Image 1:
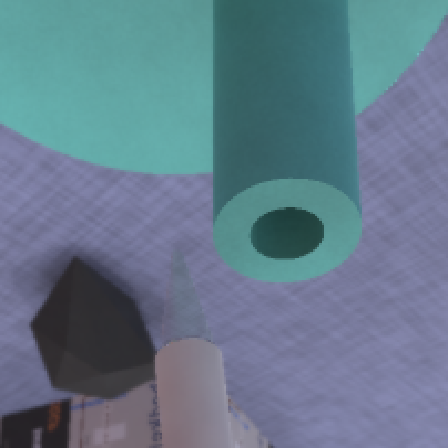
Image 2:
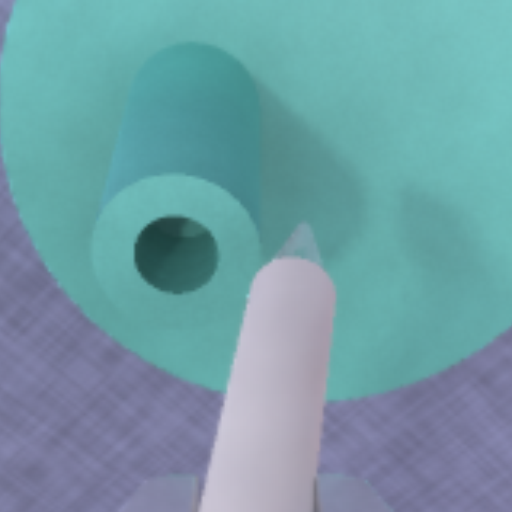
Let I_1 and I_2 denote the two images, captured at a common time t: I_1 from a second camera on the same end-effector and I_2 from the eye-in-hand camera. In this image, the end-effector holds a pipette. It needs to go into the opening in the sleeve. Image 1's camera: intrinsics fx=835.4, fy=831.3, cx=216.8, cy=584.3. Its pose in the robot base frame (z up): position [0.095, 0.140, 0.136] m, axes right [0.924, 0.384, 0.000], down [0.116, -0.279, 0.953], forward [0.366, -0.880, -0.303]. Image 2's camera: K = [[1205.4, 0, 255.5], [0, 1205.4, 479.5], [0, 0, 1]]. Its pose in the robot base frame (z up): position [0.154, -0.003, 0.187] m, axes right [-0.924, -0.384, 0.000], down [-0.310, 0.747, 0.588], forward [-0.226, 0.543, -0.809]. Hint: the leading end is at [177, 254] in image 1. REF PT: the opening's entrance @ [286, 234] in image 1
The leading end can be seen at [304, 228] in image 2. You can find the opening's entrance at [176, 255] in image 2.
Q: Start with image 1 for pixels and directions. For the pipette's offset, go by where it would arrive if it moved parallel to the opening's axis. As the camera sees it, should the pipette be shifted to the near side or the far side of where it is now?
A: the near side

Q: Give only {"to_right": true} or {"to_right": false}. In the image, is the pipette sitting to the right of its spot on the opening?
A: {"to_right": false}

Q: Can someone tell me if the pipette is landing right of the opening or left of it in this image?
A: It's landing left of it.
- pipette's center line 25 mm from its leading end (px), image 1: [194, 413]
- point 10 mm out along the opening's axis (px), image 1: [288, 297]
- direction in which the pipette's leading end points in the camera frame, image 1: [-0.10, -0.95, 0.30]
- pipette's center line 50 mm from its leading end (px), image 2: [261, 484]
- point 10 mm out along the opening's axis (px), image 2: [171, 295]
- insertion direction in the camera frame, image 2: [0.00, -0.59, 0.81]
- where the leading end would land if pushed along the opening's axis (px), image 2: [304, 227]
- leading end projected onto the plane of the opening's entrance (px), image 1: [177, 252]
